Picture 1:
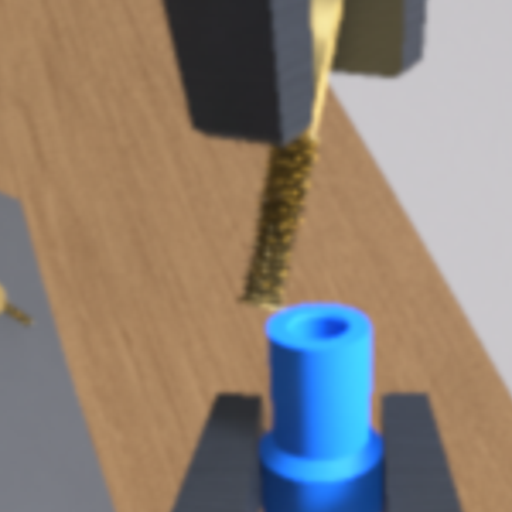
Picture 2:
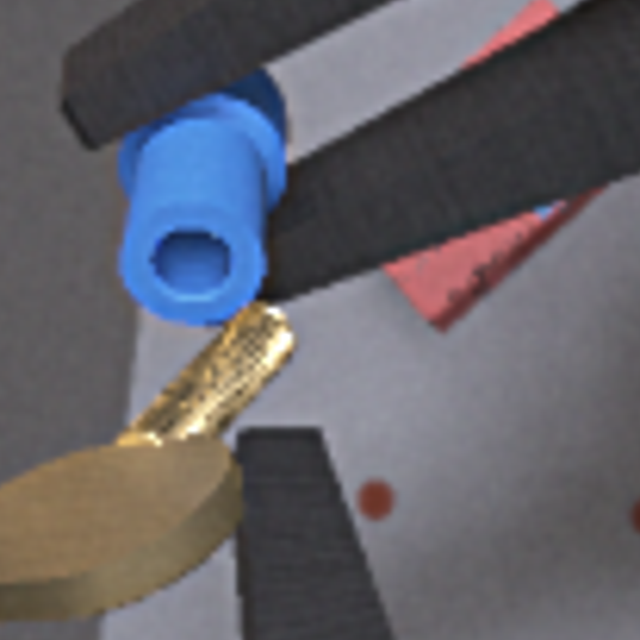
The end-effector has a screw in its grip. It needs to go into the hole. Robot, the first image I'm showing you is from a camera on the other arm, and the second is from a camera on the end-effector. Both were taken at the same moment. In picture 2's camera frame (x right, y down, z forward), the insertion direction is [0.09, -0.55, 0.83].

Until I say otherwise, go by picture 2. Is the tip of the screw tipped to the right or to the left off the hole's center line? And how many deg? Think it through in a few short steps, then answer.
Tip at (265, 333)
30 mm back along its center line: (28, 591)
If it were straight, that would be at (252, 636)
The difference has a component of 229.4 px to the left
At about 17.52 px/mm, that's 229.4 / 17.52 = 13.1 mm
Its rear end leans asin(13.1 / 30) = 26° that way, so its tip points to the right
Answer: Right, 26°
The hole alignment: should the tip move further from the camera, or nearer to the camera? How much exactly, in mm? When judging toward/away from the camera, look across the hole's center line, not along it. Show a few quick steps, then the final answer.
Picture 2: tip at (265, 333), hole at (192, 265)
Picture 1: tip at (260, 306), hole at (318, 326)
Let g be the gap along the axis, d the offset away from picture 2's camera, and s the offset to the right in picture 2
s ≈ 5.5 mm
In picture 2 it looks 4.1 mm out along the axis: 0.53 g + 0.85 d - 0.04 s = 4.1
In picture 1 it looks 1.9 mm out along the axis: 0.9 g + 0.24 d - 0.36 s = 1.9
Solving: g = 3.5 mm, d = 2.9 mm
Answer: Nearer, 2.9 mm
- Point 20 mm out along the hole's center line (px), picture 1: (314, 127)
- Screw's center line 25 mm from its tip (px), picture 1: (314, 50)
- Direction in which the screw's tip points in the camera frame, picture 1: [-0.20, 0.98, 0.03]
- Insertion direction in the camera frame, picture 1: [0.01, 0.91, 0.42]
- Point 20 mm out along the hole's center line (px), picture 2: (173, 440)
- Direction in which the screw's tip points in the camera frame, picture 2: [0.52, -0.48, 0.70]
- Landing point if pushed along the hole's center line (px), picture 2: (266, 304)
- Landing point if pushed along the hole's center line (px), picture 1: (262, 340)
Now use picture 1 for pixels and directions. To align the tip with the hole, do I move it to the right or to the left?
Right
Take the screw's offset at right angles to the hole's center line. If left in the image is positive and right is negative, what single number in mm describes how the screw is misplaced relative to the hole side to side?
+5.5 mm
